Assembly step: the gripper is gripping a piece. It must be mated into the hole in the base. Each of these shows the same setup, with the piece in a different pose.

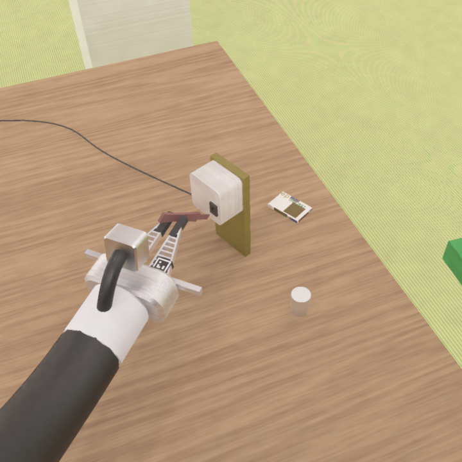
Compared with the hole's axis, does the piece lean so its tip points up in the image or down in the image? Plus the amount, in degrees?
20.6° down
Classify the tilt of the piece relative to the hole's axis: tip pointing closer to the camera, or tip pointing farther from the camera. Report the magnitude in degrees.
27.0° farther
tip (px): (207, 216)

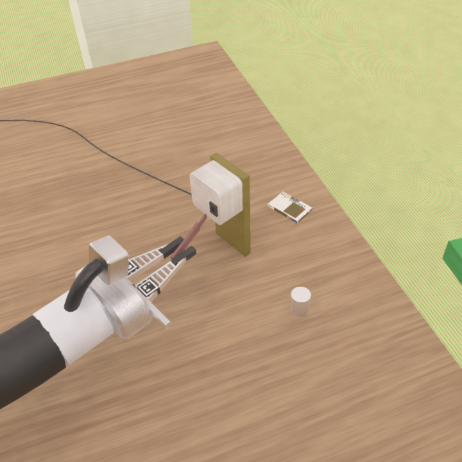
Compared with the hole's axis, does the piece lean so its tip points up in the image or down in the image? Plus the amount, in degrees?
16.8° up
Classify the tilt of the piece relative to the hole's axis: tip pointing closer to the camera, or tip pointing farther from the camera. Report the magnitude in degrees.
12.3° farther
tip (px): (205, 215)

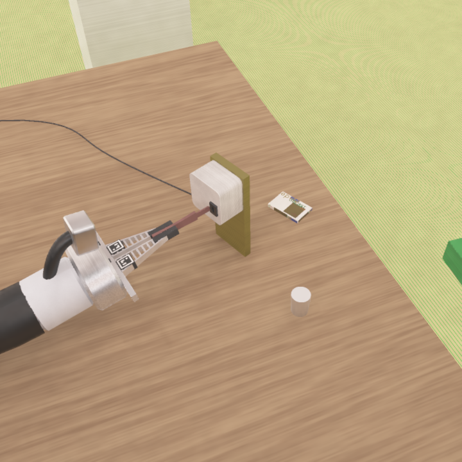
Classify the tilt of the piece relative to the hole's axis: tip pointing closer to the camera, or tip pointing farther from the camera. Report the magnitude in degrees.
12.8° closer
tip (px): (209, 207)

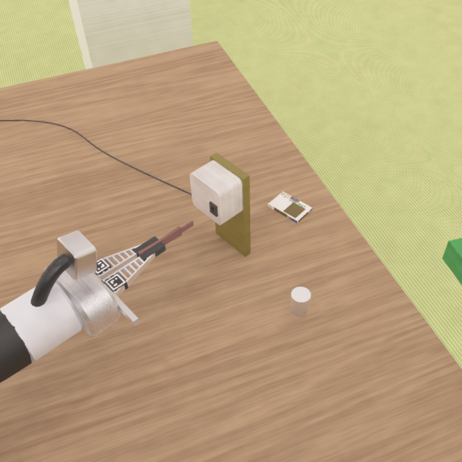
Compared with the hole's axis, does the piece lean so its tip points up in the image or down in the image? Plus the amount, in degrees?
0.0°
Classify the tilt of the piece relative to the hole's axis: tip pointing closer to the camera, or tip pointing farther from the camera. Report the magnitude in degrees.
0.0°
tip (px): (192, 222)

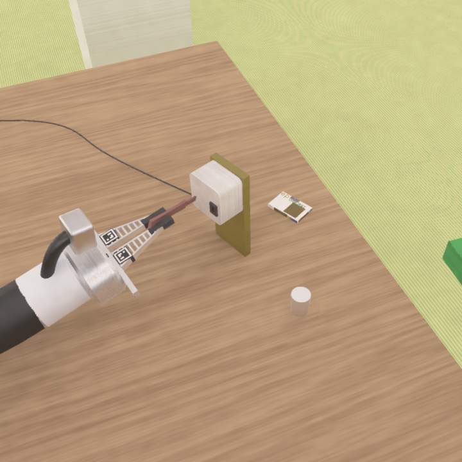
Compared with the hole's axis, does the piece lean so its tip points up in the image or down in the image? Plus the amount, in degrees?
0.8° down
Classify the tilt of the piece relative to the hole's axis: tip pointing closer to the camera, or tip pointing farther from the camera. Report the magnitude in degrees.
13.1° farther
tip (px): (195, 197)

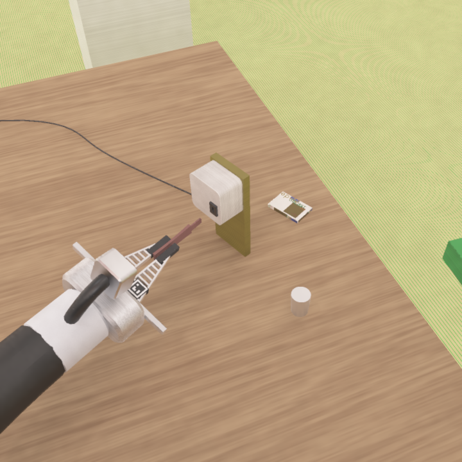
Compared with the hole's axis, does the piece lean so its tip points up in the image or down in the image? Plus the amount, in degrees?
5.9° up
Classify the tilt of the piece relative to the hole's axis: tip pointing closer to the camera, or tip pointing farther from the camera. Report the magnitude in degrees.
4.5° farther
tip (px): (200, 219)

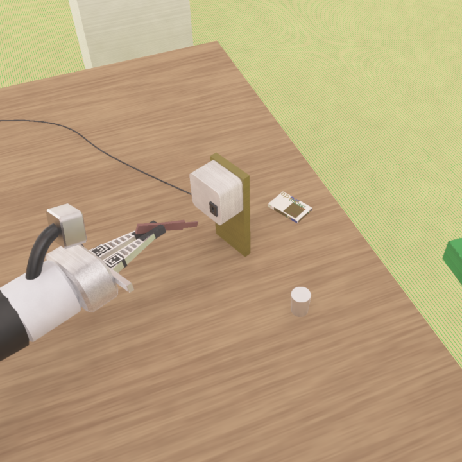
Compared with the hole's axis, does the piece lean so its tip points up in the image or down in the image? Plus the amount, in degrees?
24.4° down
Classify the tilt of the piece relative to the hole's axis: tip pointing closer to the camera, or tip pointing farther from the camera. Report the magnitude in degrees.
7.6° farther
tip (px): (197, 223)

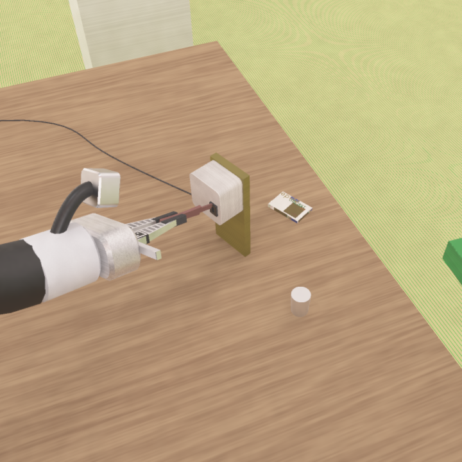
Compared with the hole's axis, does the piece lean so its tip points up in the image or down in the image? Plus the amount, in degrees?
9.7° down
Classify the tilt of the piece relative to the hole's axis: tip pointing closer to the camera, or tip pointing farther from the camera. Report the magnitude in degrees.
12.5° farther
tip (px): (211, 205)
